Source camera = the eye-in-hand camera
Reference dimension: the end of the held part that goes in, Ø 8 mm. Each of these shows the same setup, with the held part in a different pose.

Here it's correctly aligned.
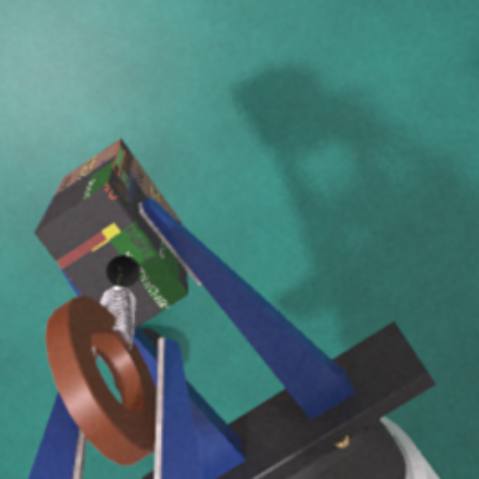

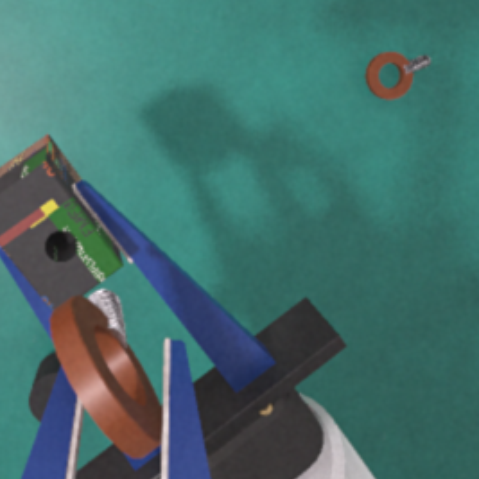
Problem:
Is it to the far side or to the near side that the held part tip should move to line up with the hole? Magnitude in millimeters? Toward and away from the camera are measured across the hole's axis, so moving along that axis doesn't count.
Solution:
6.0 mm to the near side
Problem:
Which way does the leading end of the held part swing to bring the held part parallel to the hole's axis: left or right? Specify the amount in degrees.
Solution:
1 deg left
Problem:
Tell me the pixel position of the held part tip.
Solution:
x=103, y=305
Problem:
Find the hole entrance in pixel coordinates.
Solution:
x=61, y=246
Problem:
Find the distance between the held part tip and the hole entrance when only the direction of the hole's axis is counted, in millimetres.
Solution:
26.6

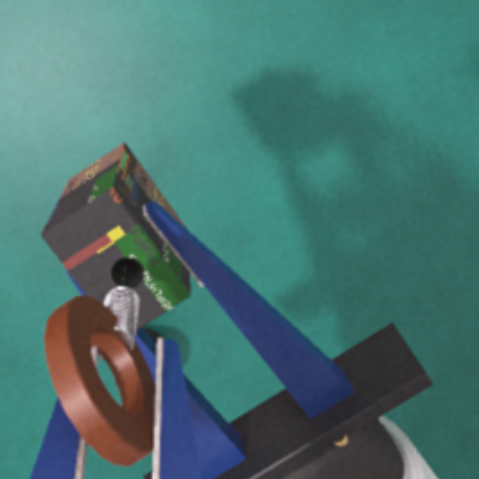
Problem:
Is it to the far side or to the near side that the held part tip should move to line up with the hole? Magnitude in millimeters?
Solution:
2.0 mm to the far side
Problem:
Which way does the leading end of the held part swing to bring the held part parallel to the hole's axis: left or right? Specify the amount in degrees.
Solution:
2 deg left
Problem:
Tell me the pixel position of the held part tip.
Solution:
x=122, y=302
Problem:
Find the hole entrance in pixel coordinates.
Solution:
x=127, y=273
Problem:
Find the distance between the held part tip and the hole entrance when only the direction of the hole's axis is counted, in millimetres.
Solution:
19.2
